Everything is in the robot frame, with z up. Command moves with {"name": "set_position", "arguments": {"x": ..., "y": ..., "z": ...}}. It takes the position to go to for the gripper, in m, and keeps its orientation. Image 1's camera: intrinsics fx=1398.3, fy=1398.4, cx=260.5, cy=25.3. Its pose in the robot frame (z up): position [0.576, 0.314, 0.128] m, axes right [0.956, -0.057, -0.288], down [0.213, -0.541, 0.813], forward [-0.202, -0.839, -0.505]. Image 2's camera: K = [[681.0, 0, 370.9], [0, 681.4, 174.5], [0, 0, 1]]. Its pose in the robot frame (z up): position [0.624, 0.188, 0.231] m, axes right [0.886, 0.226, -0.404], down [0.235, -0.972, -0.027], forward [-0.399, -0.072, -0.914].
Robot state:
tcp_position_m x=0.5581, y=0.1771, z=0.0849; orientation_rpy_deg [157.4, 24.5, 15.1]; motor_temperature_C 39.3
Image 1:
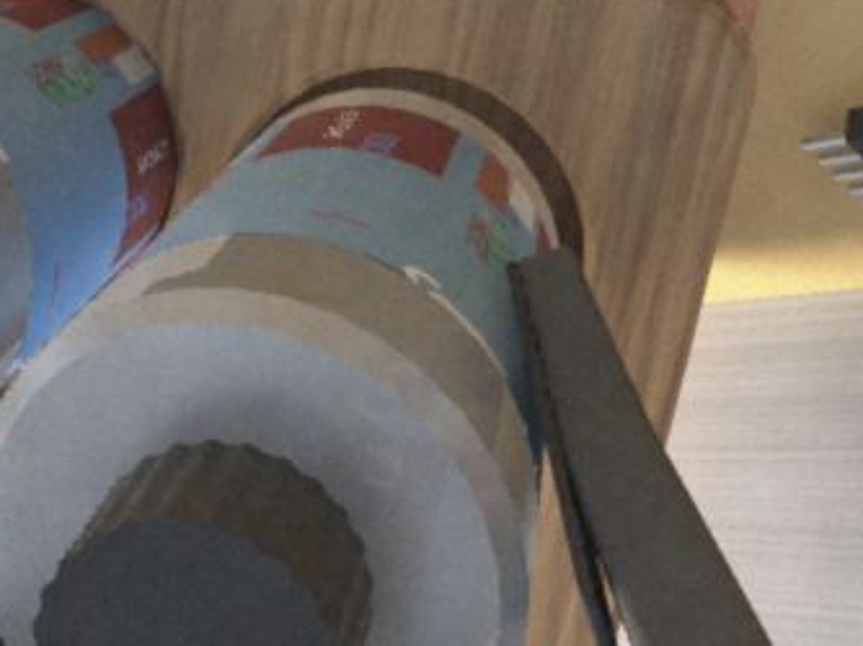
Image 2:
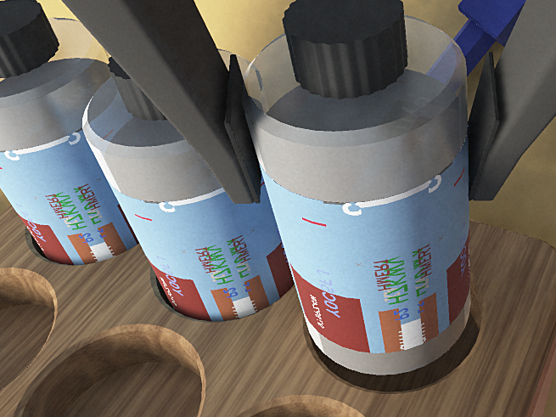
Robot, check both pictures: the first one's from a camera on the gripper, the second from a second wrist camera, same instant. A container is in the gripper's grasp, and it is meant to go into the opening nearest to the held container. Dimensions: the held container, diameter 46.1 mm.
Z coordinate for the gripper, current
0.0849

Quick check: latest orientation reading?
[157.4, 24.5, 15.1]

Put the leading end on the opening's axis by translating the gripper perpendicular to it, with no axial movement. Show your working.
Now at x=0.5581, y=0.1771, z=0.0849
Move by x=0.0014, y=0.0004, z=-0.0004
x: 0.5581 + 0.0014 = 0.5595
y: 0.1771 + 0.0004 = 0.1775
z: 0.0849 - 0.0004 = 0.0845
Answer: {"name": "set_position", "arguments": {"x": 0.5595, "y": 0.1775, "z": 0.0845}}
